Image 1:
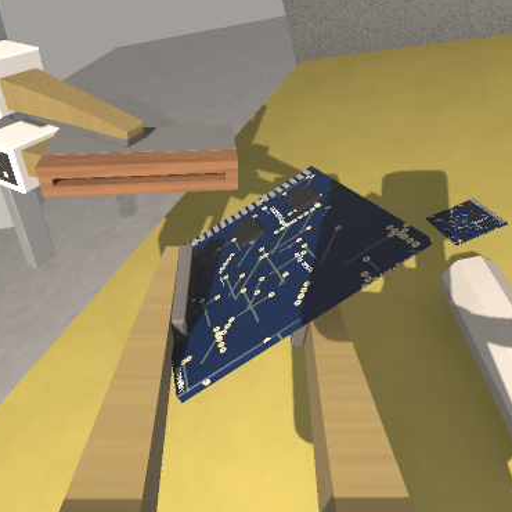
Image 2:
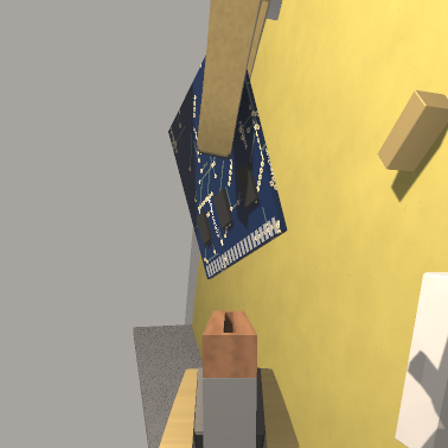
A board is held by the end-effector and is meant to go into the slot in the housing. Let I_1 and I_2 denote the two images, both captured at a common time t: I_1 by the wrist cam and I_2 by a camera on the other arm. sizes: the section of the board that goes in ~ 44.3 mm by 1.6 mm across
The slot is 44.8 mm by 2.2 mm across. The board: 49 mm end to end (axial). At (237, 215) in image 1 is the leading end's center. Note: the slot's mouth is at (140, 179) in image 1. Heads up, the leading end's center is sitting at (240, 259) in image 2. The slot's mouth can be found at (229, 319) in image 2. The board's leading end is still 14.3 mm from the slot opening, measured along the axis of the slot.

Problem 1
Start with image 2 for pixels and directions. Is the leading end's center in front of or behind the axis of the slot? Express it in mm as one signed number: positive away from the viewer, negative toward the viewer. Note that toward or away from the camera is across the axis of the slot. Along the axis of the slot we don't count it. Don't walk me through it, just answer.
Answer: 24.4

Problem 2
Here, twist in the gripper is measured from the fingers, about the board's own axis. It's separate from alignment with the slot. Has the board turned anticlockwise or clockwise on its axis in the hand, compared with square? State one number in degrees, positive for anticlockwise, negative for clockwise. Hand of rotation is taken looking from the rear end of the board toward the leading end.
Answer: 30

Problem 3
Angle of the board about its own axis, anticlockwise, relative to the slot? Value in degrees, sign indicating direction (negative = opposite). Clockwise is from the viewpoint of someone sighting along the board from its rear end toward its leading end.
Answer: 28

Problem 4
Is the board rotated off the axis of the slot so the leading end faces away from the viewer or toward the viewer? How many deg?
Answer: toward, 8 degrees

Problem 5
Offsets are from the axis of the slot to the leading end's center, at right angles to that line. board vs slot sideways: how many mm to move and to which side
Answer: 2.7 mm, left

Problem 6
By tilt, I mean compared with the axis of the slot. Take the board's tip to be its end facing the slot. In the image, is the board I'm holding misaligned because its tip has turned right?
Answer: Yes

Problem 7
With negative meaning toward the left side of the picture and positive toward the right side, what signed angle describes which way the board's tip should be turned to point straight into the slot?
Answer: -15°

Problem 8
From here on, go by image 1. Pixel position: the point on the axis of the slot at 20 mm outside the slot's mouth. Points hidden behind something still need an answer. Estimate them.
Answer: (132, 222)

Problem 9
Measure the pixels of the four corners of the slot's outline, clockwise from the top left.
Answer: (51, 178), (225, 172), (225, 179), (53, 186)

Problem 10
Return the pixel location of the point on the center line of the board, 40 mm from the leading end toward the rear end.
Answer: (287, 291)

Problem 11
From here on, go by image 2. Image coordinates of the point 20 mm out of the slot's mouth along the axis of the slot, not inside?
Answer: (229, 226)

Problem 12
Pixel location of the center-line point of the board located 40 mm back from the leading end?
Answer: (203, 115)

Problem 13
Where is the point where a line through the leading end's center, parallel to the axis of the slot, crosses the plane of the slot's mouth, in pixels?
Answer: (239, 311)

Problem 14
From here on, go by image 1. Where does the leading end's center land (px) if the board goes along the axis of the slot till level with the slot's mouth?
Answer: (232, 186)
